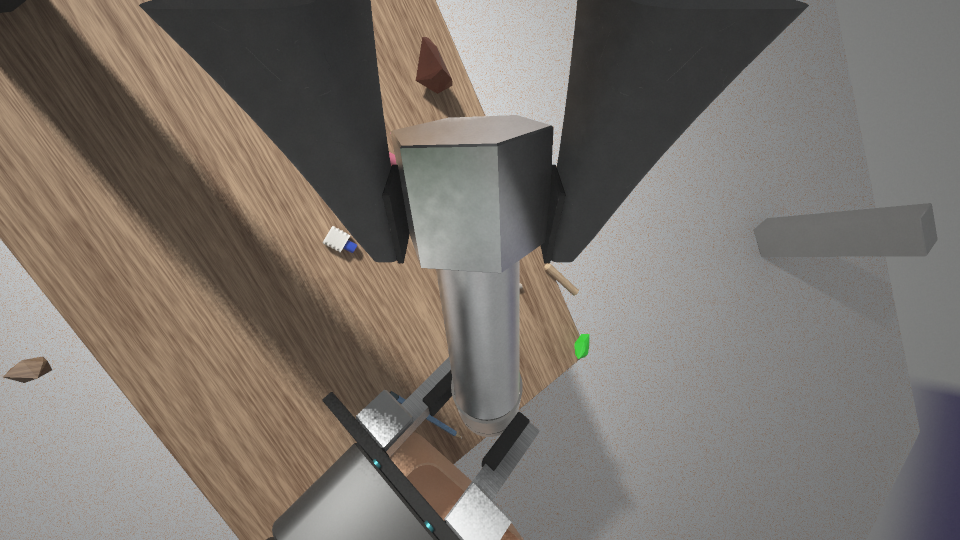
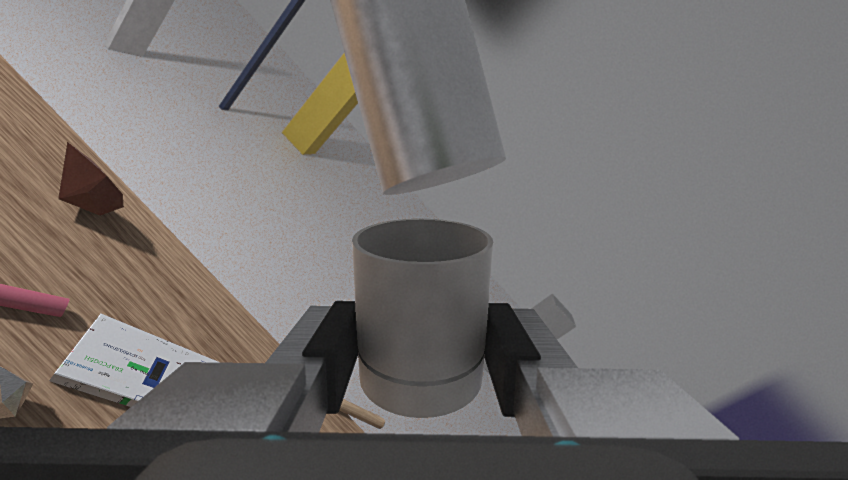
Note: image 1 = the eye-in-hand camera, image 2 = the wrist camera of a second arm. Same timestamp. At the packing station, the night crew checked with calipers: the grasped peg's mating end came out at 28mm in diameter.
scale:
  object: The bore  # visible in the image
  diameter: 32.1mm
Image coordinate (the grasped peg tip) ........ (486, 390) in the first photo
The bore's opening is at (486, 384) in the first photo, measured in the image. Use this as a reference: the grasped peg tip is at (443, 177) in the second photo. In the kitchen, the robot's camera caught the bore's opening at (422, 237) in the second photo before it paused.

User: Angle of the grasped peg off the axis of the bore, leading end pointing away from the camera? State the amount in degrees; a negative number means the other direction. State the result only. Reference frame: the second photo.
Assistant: -17
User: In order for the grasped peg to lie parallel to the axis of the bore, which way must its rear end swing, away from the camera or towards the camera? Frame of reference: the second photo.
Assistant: towards
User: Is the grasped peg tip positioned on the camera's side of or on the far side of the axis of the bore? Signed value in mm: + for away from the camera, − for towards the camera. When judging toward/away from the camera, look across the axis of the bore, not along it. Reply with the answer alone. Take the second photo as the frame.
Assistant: -4.5
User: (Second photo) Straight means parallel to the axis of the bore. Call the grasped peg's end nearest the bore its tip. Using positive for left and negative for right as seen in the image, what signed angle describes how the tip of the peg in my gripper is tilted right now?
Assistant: -16°
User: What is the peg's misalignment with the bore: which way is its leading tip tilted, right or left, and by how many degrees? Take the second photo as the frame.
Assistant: Right, 16 degrees
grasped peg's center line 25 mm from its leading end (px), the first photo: (483, 348)
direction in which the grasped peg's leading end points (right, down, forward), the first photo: [0.07, 0.85, 0.52]
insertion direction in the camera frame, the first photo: [0.06, 0.57, 0.82]
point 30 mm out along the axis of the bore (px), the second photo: (424, 108)
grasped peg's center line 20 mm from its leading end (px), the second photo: (420, 89)
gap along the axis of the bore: 15.8 mm
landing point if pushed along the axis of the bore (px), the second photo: (441, 244)
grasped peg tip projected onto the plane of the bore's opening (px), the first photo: (487, 398)
